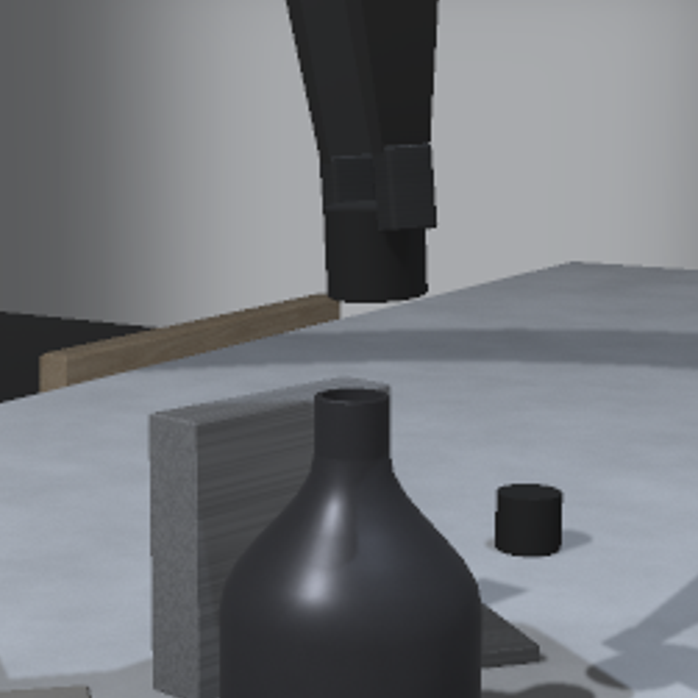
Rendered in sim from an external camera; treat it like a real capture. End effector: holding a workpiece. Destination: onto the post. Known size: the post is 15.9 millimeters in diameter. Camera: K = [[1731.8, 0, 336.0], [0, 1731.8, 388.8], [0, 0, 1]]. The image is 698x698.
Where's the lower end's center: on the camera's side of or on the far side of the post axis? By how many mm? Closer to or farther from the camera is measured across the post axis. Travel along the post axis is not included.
Can't tell exactly from this view: somewhere between 9.0 mm to the camera's side and 4.0 mm to the far side. I'd look again from closer, or from another side.
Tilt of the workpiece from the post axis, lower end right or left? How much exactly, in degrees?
right, 3°
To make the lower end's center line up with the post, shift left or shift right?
left
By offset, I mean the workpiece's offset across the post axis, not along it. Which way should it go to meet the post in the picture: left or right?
Left
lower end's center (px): [377, 294]
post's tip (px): [352, 395]
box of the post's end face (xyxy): [314, 387, 390, 402]
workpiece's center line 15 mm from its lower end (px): [374, 221]
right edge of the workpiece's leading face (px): [427, 292]
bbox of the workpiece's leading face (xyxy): [327, 286, 427, 303]
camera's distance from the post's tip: 35.8 cm
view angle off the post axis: 79°
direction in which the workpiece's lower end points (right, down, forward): [0.05, 0.97, 0.22]
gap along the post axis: 20.7 mm
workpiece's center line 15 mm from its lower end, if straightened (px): [378, 221]
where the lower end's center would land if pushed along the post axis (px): [376, 393]
